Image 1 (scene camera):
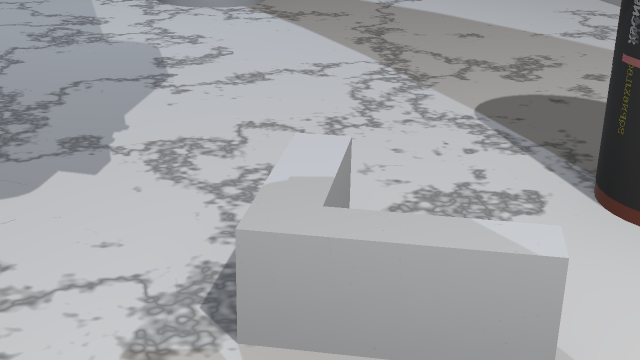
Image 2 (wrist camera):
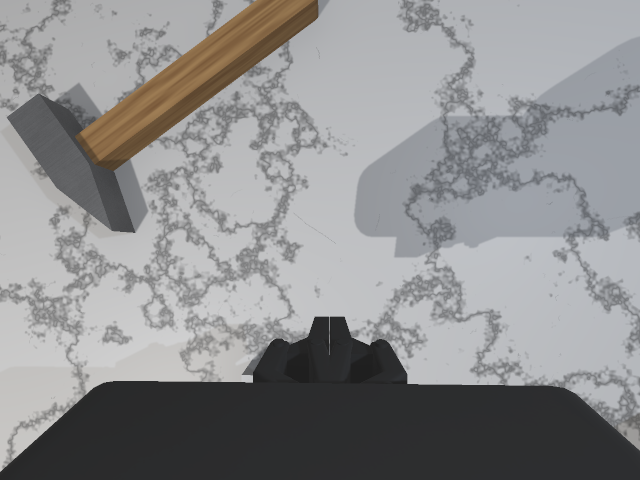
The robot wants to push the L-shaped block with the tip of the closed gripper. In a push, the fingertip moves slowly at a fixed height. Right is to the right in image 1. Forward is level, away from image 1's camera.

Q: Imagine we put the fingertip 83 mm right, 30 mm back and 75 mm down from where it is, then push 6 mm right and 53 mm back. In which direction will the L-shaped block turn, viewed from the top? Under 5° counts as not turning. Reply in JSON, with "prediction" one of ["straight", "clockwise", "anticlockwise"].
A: {"prediction": "clockwise"}
